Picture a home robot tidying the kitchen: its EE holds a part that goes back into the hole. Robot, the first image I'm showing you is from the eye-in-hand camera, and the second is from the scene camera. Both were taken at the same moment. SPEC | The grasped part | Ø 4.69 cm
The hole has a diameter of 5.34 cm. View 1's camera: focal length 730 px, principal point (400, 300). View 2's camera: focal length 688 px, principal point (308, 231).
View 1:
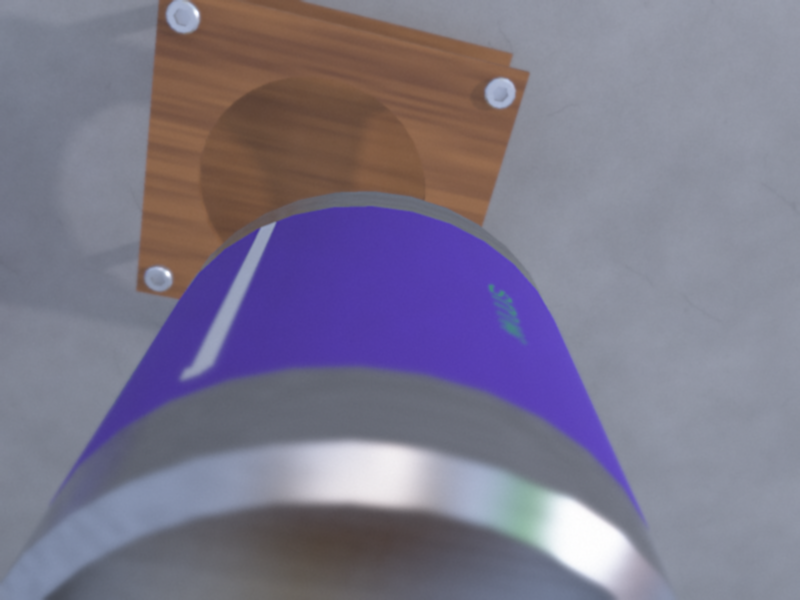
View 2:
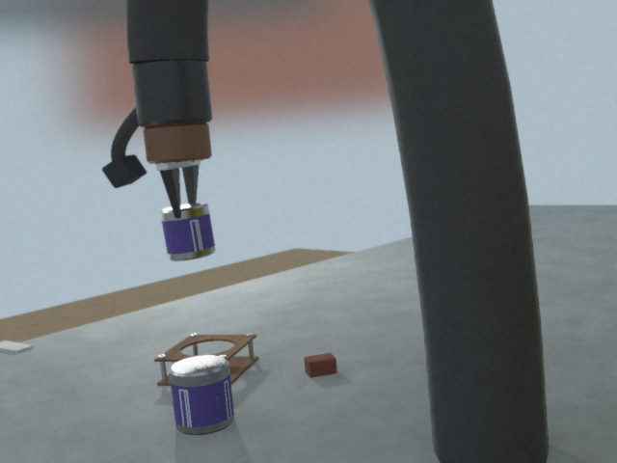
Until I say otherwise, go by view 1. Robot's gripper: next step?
Tilt the part's tail end 3° away from the camera, pivoting on its leading end. Move the part 12.5 mm left and 11.0 mm away from the camera. Then slide it straight in.
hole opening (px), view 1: (312, 192)
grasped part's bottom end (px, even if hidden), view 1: (365, 369)
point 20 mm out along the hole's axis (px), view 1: (304, 224)
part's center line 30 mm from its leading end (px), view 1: (354, 544)
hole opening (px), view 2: (207, 346)
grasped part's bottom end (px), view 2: (192, 256)
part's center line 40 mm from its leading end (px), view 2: (185, 216)
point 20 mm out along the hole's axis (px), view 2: (205, 327)
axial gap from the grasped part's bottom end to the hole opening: 88.7 mm
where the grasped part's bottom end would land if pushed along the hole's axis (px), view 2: (201, 343)
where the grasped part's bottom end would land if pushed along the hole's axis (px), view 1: (371, 156)

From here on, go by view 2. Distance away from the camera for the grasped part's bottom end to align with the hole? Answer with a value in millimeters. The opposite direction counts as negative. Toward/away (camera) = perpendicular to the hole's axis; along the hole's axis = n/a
-15.8
